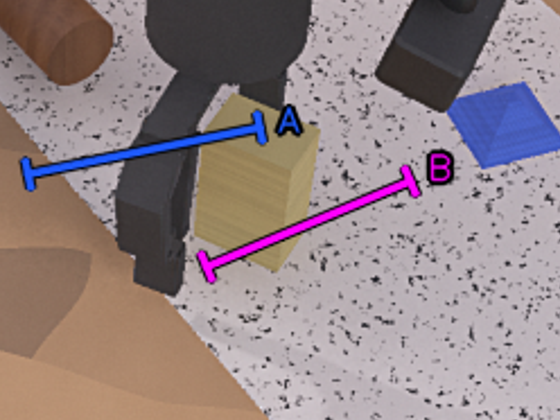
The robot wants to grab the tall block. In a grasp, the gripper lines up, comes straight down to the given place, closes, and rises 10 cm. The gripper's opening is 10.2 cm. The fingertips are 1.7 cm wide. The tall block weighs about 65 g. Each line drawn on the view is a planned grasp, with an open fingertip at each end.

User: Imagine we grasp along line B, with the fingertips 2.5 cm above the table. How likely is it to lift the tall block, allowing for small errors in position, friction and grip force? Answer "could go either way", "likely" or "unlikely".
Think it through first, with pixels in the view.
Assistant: Open fingertips: (206, 266) and (410, 181)
Way in: clear.
The fingers overlap it by 4.1 cm from their tips.
They meet a corner or a slope.
That's too steep for friction to hold.
Answer: unlikely
